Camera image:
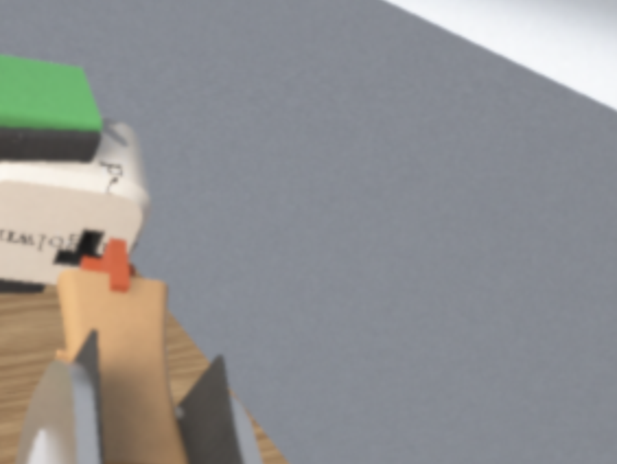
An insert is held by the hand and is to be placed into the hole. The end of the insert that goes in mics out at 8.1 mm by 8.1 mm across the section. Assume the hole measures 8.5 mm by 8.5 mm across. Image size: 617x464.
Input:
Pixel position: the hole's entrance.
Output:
x=86, y=249
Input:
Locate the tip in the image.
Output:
x=110, y=255
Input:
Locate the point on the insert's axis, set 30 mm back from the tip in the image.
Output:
x=122, y=442
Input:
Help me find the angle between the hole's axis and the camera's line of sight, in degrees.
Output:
49°
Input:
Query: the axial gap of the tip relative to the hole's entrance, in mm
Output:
8.1 mm
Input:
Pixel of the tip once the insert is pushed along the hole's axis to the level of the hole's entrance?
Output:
x=105, y=215
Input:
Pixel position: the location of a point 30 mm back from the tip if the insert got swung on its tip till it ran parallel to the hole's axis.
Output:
x=136, y=443
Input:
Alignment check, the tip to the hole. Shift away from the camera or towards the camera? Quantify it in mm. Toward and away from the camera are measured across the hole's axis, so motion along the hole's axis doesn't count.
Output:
away, 7.3 mm
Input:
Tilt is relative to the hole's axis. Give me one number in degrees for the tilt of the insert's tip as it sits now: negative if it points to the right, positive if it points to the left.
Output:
-3°
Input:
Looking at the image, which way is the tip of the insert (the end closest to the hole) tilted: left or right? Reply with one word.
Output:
right
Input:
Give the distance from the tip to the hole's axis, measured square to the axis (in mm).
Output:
8.1 mm
